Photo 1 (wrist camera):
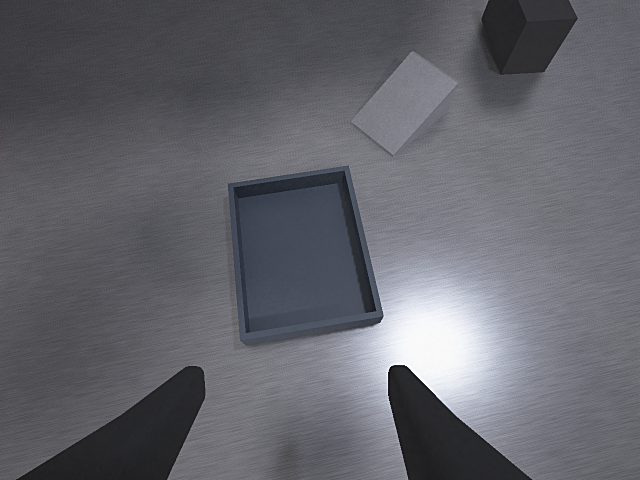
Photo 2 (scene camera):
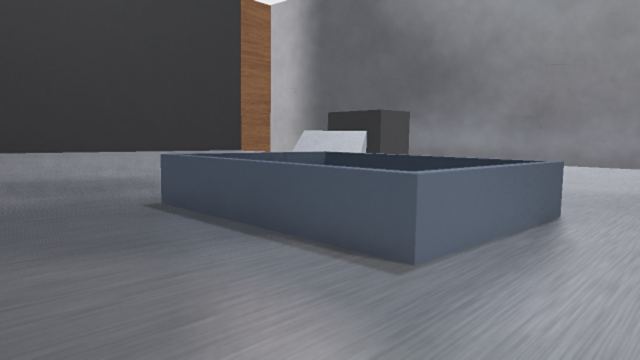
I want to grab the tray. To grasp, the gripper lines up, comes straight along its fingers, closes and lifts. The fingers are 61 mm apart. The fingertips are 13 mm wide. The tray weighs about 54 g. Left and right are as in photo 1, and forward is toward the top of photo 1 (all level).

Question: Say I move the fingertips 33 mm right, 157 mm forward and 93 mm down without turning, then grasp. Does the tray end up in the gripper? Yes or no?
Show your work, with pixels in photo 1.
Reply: Open fingertips: (315, 159) and (400, 158)
Their height above the table: 38 mm
Way in: clear.
Between the pads: nothing. They close 18 mm short of it.
Answer: No

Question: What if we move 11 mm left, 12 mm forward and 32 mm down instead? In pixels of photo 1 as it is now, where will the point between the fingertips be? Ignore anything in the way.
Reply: (277, 357)

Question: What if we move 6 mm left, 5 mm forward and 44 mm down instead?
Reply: (291, 378)

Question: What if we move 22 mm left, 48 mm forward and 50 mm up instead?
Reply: (203, 177)
